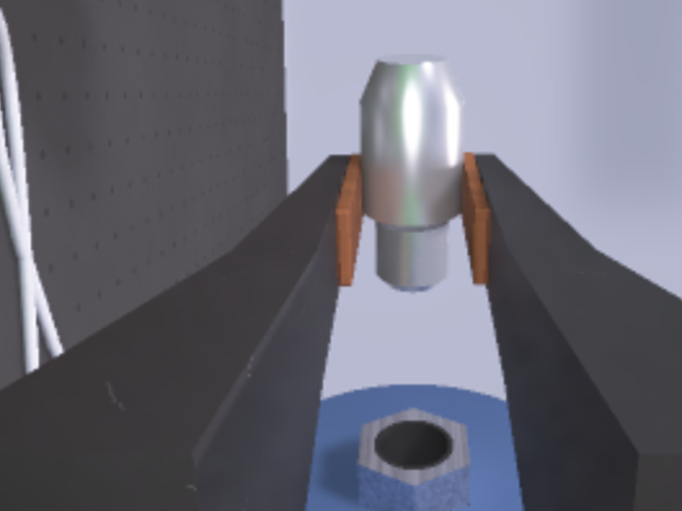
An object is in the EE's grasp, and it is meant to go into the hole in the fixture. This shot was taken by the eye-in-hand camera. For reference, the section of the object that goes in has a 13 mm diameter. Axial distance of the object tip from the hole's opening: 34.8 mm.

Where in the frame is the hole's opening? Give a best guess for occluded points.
(413, 443)
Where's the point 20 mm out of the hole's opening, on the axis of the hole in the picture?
(413, 353)
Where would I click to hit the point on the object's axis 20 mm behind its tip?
(412, 175)
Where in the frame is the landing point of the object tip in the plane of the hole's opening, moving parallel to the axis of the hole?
(413, 443)
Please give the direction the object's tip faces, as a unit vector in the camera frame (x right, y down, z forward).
[0.01, 0.95, 0.32]
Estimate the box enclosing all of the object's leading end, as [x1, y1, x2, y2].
[387, 271, 437, 292]
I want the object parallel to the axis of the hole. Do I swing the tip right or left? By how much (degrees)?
0°
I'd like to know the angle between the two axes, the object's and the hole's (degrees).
0
